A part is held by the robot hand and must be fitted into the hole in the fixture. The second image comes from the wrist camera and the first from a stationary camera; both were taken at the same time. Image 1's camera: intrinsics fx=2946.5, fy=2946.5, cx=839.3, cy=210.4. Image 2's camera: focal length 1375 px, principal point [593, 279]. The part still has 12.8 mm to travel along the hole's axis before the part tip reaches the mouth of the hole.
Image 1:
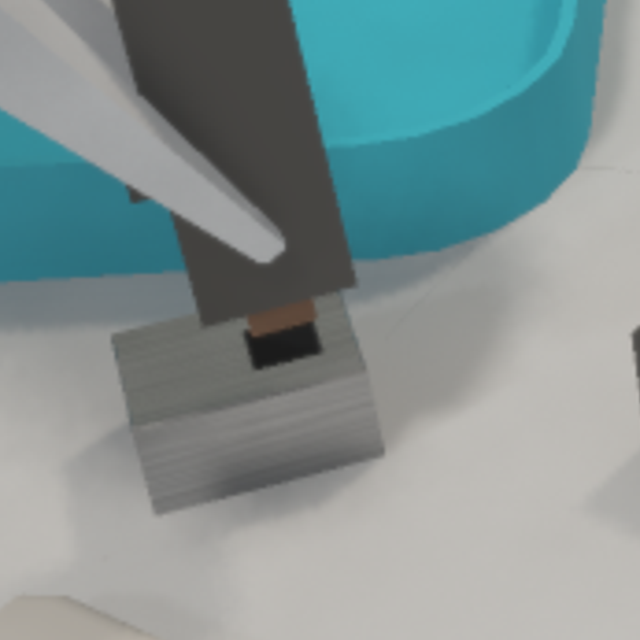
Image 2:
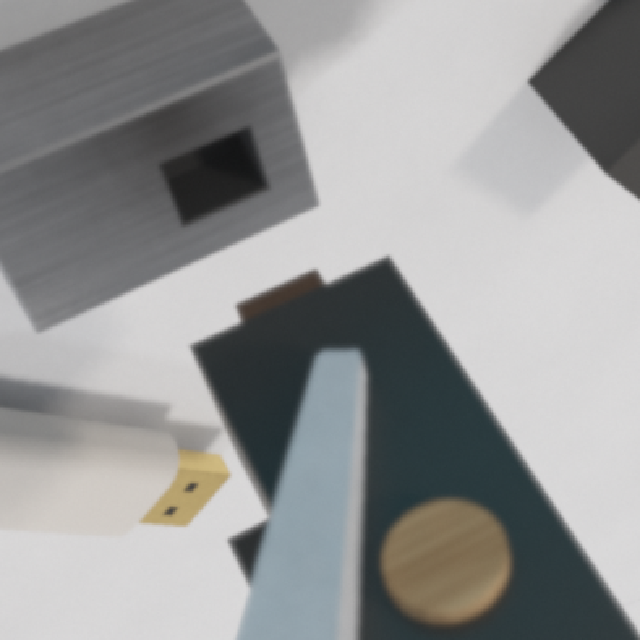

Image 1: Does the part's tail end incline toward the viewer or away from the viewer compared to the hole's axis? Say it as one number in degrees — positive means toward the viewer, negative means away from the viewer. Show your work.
Tip at [279, 311]
50 mm back along its center line: [201, 10]
If it were straight, that would be at [212, 14]
The difference has a component of 7.2 px away from the viewer
At about 3.71 px/mm, that's 7.2 / 3.71 = 1.9 mm
Its tail end leans asin(1.9 / 50) = 2° that way, so its tip points toward the viewer
=> -2
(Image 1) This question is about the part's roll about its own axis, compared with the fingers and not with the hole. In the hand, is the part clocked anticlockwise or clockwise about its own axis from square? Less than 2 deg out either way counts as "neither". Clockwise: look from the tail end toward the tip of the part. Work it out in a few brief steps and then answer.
Across its tip, its midline runs from [248, 320] to [310, 303]
Square in the fingers, that would run from [248, 320] to [310, 303]
So it's rolled about 0°
=> neither
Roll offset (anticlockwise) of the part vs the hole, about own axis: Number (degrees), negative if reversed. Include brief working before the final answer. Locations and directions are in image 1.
Across its tip, its midline runs from [248, 320] to [310, 303]
Matched to the hole, that would run from [248, 320] to [310, 303]
So it's rolled about 0°
=> 0
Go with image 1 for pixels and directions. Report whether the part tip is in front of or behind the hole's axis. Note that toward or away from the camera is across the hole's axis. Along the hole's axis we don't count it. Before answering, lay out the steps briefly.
Image 1: tip at [279, 311], hole at [282, 341]
Image 2: tip at [283, 311], hole at [216, 177]
Let g be the gap along the axis, d the offset away from image 1's camera, and s the offset to the right in image 1
s ≈ 0.6 mm
In image 1 it looks 4.3 mm out along the axis: 0.81 g + 0.59 d = 4.3
In image 2 it looks 16.3 mm out along the axis: 0.73 g - 0.67 d + 0.13 s = 16.3
Solving: g = 12.8 mm, d = -10.3 mm
=> in front
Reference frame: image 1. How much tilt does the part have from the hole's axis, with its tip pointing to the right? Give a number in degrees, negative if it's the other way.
1
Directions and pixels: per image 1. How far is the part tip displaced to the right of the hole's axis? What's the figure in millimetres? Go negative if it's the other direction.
0.6
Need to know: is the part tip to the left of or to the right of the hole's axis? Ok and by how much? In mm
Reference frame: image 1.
right, 0.6 mm
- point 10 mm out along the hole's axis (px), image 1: [270, 288]
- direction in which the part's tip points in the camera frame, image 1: [0.11, 0.83, 0.55]
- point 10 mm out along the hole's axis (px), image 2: [253, 237]
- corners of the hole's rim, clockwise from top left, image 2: [161, 165], [249, 128], [267, 188], [185, 225]
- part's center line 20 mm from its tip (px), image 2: [359, 442]
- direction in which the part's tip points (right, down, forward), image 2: [-0.51, -0.66, 0.55]
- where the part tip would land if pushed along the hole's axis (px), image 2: [237, 235]
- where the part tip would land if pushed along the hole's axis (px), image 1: [295, 381]
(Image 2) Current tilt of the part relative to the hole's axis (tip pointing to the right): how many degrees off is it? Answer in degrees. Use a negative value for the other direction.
1
